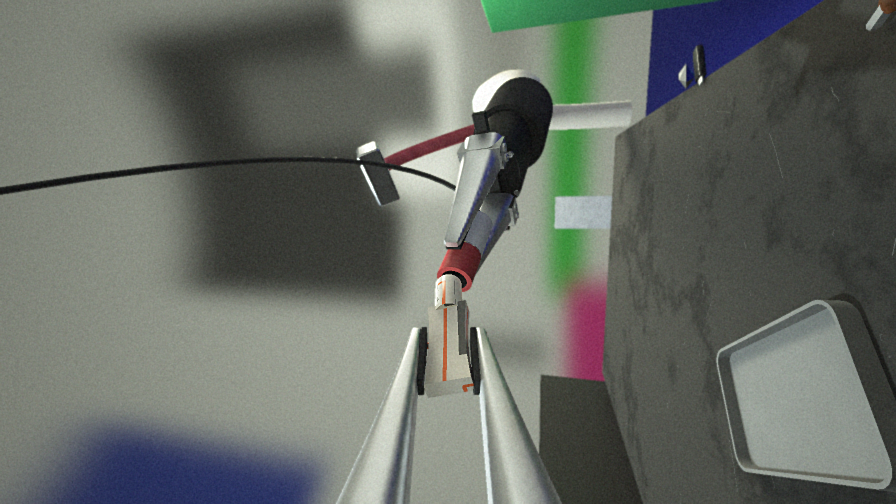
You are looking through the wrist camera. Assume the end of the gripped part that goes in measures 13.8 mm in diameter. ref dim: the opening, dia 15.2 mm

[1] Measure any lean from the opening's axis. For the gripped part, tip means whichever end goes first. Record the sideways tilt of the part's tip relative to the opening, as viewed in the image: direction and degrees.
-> Left, 14°
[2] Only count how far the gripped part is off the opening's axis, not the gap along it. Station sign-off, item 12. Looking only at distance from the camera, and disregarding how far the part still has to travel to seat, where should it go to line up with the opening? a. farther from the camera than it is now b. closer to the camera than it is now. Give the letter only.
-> a
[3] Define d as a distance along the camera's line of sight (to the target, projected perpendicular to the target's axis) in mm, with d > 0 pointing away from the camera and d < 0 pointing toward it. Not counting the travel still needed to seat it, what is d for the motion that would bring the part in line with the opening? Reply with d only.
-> 7.1
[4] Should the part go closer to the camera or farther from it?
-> Farther
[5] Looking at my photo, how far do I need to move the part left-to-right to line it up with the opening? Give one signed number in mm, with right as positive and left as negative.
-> +2.0 mm
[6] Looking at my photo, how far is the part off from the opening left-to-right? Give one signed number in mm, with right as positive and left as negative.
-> -2.0 mm
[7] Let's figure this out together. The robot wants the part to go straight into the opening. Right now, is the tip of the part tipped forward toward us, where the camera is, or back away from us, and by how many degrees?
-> Back away from us, 16 degrees.
